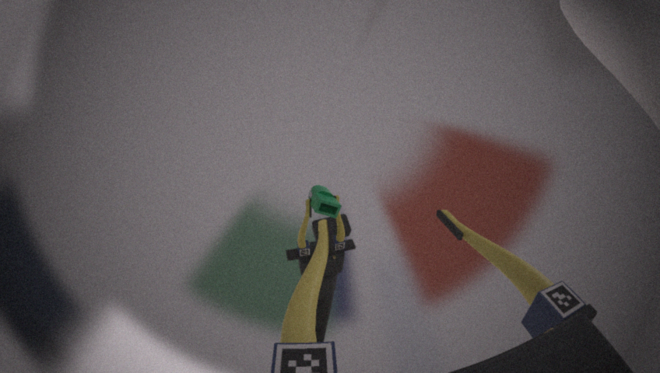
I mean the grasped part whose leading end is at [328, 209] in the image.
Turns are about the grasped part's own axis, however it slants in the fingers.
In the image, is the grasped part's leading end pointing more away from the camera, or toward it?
Toward

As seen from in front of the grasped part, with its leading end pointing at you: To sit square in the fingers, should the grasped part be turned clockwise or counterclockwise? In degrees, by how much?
Counterclockwise, 25°

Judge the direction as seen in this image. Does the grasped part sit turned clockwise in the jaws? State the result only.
Yes
